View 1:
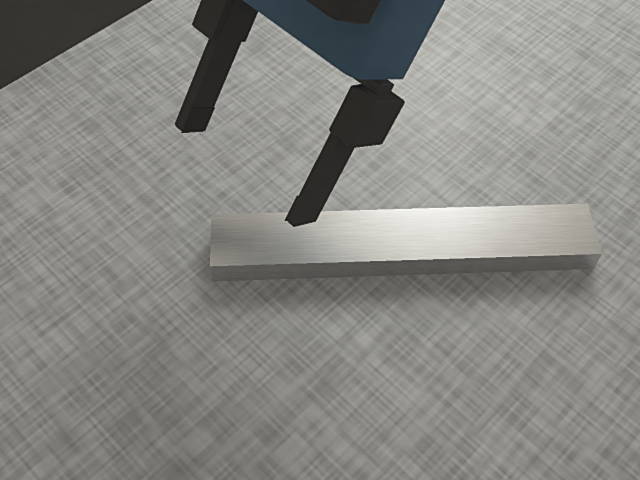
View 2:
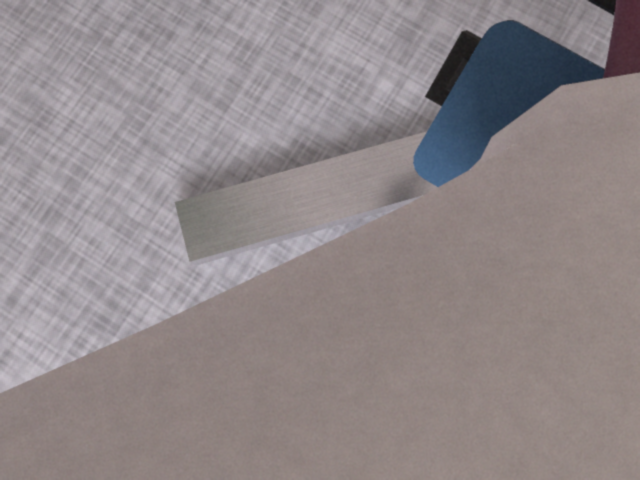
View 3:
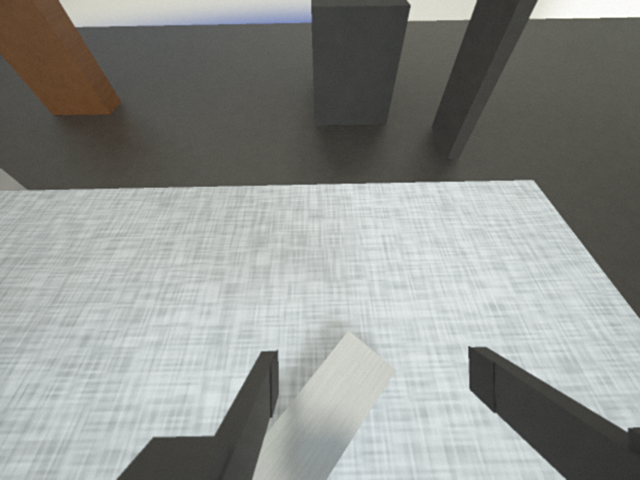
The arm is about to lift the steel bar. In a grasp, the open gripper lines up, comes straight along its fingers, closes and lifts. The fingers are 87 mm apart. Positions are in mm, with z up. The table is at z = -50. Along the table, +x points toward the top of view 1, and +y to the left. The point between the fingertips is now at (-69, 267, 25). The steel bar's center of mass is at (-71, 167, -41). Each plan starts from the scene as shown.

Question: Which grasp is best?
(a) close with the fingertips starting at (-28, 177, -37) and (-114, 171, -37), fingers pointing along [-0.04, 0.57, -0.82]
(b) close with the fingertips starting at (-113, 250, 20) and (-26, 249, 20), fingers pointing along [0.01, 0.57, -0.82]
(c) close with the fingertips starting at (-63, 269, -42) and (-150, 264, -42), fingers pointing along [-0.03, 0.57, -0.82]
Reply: (a)

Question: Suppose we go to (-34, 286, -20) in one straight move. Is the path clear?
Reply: Yes
